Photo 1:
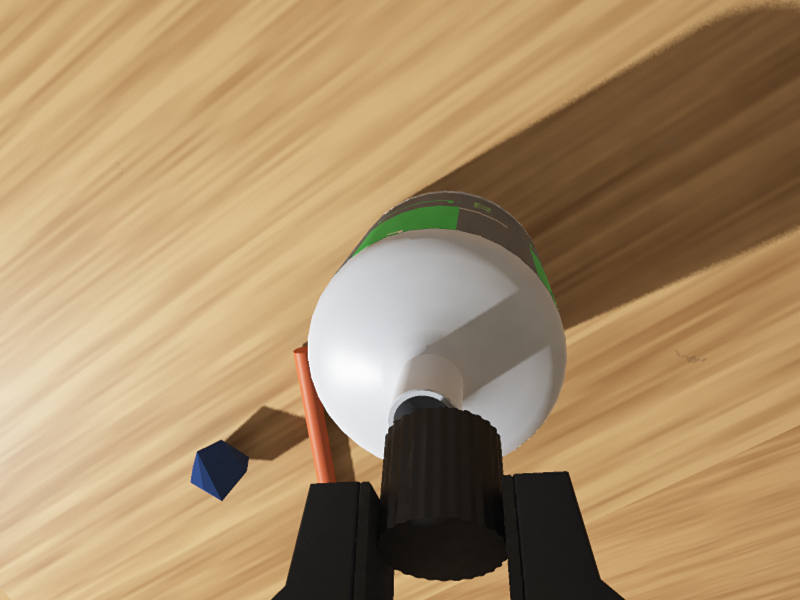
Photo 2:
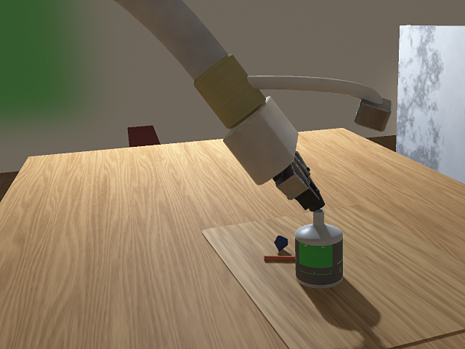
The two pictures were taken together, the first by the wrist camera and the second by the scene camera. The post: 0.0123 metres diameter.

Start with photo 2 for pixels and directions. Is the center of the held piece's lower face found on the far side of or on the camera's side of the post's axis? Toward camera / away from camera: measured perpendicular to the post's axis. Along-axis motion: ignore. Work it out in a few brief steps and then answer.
Photo 2: leading end at [317, 207], post at [318, 210]
Photo 1: leading end at [442, 443], post at [423, 423]
Let g be the gap along the axis, d the offset away from photo 2's camera, and s the offset to the right in photo 2
s ≈ -1.1 mm
In photo 2 it looks 3.5 mm out along the axis: 0.94 g + 0.34 d = 3.5
In photo 1 it looks 3.4 mm across the axis (right is positive): -0.96 d - 0.27 s = 3.4
Solving: g = 4.9 mm, d = -3.2 mm
Answer: camera's side
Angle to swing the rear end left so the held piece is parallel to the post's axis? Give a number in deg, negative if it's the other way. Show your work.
Leading end at [317, 207]
10 mm back along its center line: [313, 199]
If it were straight, that would be at [317, 198]
The difference has a component of 3.9 px left
At about 0.93 px/mm, that's 3.9 / 0.93 = 4.2 mm
Its rear end leans asin(4.2 / 10) = 25° that way, so its leading end points right
Answer: -25
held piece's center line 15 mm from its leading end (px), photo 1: [442, 532]
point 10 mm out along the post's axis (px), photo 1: [418, 455]
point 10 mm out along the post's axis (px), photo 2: [318, 201]
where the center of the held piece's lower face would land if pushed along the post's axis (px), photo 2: [317, 211]
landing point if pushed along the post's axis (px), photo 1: [444, 428]
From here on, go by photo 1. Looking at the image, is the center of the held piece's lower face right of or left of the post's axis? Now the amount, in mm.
right, 3.4 mm
